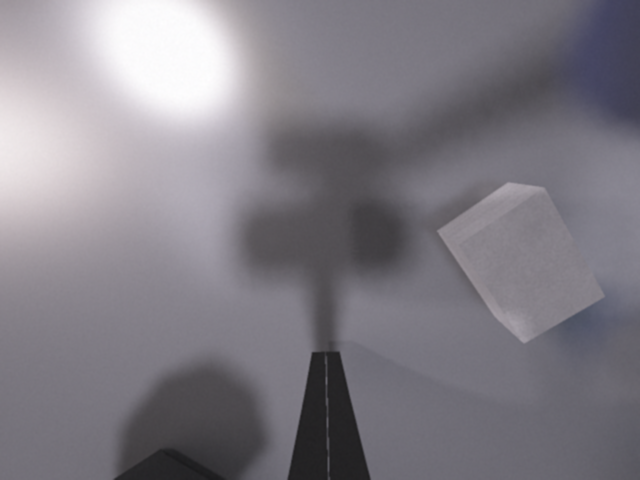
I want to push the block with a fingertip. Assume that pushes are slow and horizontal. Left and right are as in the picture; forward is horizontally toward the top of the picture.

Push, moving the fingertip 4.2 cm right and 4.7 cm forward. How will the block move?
It slides, and turns clockwise by about 40° (seen from above).
